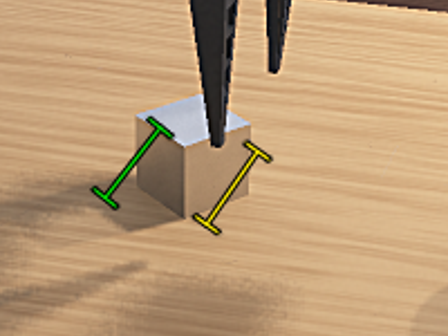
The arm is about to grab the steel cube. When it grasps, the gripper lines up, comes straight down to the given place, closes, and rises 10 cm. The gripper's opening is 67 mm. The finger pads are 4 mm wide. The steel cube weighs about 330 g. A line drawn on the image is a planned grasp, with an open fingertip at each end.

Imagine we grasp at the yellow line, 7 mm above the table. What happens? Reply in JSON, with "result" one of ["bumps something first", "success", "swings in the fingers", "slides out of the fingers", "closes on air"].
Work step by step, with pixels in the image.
Open fingertips: [206, 224] and [257, 151]
Way in: clear.
The fingers overlap it by 28 mm from their tips.
They meet a corner or a slope.
That's too steep for friction to hold.
Answer: {"result": "slides out of the fingers"}
